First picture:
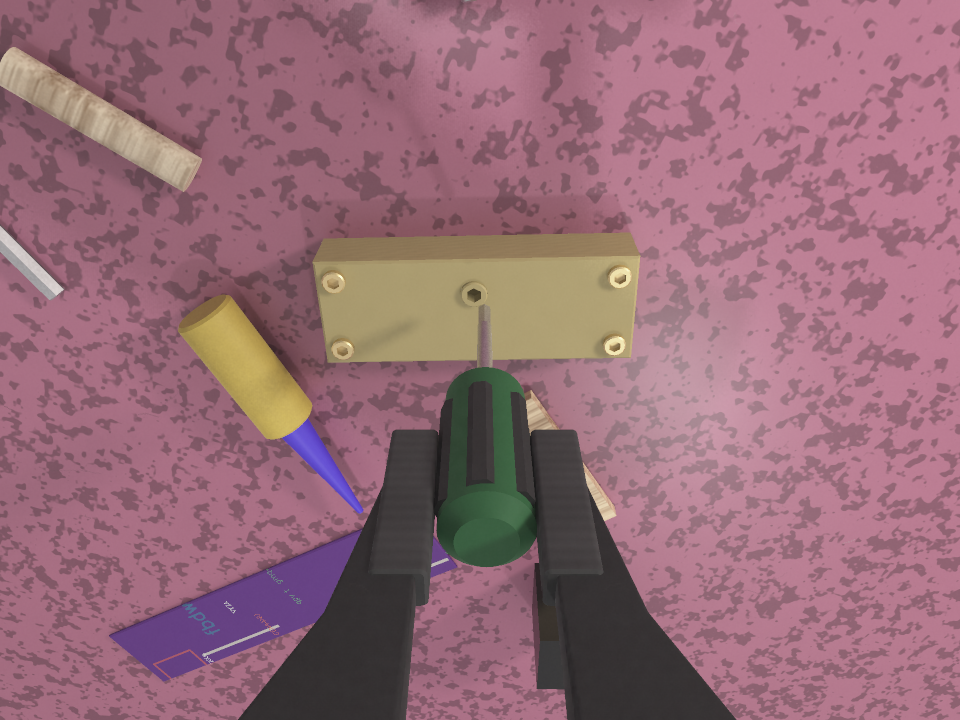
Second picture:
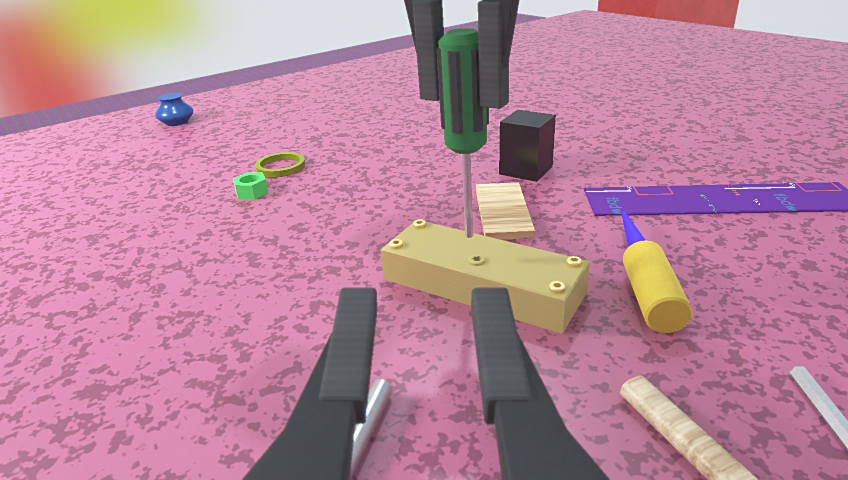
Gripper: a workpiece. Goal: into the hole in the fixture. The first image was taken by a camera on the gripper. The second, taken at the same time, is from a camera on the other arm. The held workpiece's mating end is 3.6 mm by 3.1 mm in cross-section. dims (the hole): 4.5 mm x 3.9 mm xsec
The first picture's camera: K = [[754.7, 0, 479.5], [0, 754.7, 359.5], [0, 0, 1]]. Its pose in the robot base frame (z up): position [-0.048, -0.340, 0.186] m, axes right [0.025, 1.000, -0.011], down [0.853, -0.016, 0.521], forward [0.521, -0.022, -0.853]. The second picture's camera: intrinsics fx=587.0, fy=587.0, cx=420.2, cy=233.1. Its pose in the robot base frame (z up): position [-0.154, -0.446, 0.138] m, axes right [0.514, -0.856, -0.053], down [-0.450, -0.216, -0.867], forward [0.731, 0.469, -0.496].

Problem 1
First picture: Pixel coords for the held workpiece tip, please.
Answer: (484, 309)
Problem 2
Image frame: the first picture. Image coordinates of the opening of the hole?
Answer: (473, 295)
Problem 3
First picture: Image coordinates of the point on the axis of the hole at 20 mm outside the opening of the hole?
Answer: (472, 330)
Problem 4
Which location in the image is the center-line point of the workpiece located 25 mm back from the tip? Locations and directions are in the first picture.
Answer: (484, 356)
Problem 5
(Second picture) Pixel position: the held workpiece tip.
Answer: (469, 236)
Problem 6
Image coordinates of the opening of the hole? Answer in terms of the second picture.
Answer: (477, 258)
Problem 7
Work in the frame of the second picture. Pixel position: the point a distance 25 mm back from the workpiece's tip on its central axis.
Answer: (467, 185)
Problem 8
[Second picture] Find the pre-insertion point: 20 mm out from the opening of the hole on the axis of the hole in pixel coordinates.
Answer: (476, 219)
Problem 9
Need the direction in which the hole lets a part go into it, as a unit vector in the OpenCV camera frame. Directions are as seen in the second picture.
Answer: [0.05, 0.87, 0.50]
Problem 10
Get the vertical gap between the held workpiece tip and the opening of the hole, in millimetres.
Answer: 11.7 mm
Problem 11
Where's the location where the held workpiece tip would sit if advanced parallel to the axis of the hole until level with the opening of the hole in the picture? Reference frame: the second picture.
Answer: (469, 258)
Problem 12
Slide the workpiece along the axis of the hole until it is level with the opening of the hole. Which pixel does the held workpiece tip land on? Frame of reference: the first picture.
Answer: (484, 290)
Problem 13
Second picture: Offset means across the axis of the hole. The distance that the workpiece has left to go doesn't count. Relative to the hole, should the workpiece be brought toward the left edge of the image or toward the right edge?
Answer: It should be brought toward the right edge.
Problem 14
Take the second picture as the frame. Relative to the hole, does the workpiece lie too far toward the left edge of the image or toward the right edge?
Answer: It lies too far toward the left edge.
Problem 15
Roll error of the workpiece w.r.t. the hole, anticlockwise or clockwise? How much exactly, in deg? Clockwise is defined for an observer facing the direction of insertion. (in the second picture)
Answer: Clockwise, 1 degree
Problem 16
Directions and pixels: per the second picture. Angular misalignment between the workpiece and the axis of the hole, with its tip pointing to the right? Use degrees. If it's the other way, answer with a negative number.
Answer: 1
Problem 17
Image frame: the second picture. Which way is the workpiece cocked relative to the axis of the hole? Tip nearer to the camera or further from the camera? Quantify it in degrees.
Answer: Further, 1 degree
